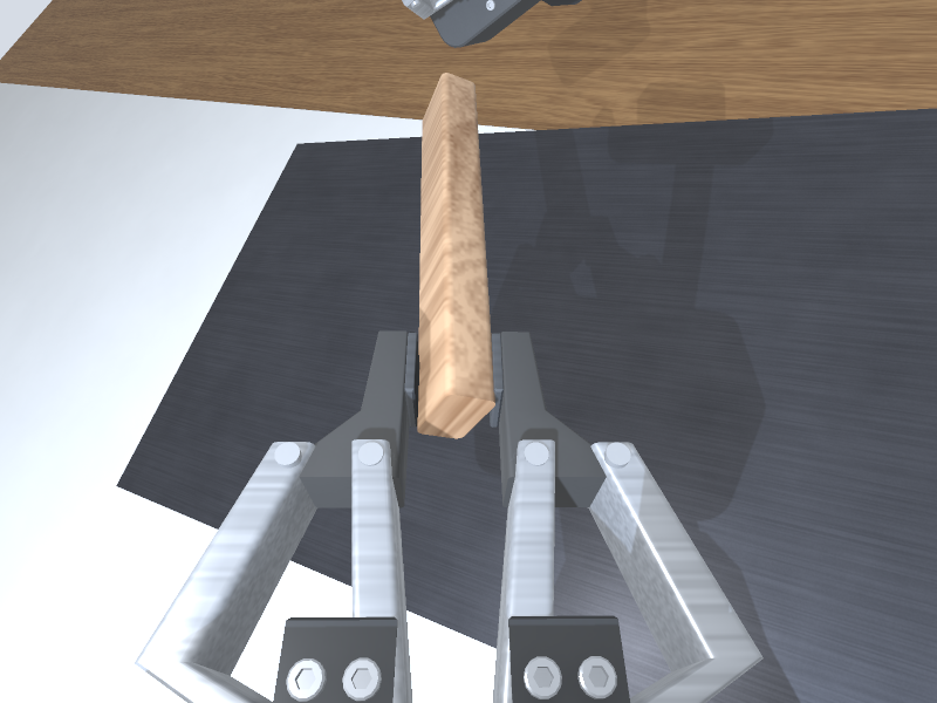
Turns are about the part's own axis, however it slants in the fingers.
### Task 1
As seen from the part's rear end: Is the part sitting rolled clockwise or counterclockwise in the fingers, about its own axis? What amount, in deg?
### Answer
clockwise, 22°

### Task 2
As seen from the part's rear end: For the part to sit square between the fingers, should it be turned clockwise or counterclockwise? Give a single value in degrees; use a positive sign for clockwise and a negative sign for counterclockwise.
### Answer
-22

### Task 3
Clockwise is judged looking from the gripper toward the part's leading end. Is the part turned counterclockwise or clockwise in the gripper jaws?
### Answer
clockwise

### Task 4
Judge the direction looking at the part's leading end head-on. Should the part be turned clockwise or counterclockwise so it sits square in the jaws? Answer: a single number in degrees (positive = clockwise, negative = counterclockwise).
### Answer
+22
